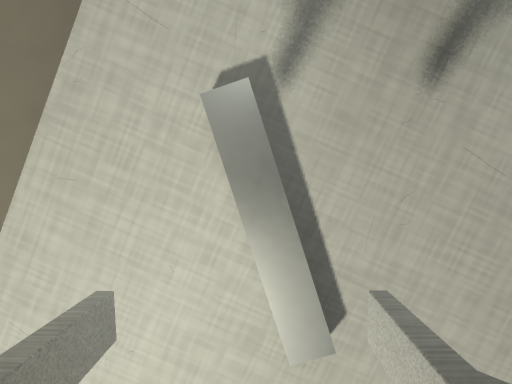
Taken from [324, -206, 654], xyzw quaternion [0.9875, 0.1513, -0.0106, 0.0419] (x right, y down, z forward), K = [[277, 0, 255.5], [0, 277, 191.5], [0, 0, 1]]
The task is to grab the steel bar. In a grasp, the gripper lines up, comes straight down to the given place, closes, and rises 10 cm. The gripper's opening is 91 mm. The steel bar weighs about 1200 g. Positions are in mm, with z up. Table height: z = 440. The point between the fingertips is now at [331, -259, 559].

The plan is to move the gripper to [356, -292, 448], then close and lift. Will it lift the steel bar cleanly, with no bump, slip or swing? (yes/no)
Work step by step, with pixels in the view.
Open fingertips: [211, 289] and [330, 289]
Their height above the table: 8 mm
Way in: clear.
The fingers overlap it by 13 mm from their tips.
Width at the pads: 38 mm
Once gripped, the pads press on it about 10° from head-on.
Weight: about 1200 g
Center of mass: [269, 224], 53 mm horizontally from the middle of where it's gripped
That's more twist than the pads can resist.
Answer: no

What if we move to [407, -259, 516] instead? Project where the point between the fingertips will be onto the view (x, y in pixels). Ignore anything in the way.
[389, 317]

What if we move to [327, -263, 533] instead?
[232, 293]
